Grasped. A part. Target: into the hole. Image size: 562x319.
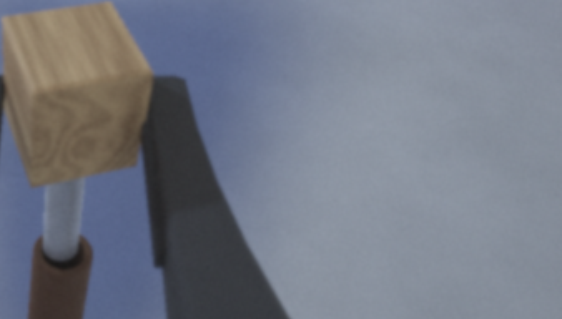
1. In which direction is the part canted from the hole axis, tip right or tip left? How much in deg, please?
1° right
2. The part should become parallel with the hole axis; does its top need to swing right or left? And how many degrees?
1° right
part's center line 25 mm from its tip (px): (66, 165)
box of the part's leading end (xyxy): [46, 235, 75, 259]
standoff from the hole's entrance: 1.3 mm
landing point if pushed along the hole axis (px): (60, 251)
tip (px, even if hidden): (60, 247)
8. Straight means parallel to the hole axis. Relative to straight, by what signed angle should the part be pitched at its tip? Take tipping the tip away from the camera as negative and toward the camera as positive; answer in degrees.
+5°
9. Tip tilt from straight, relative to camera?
5° away from the camera.
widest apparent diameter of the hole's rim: 44 px
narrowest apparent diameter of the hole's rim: 35 px
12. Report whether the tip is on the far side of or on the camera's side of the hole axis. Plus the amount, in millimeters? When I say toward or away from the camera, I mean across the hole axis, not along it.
0.1 mm to the camera's side
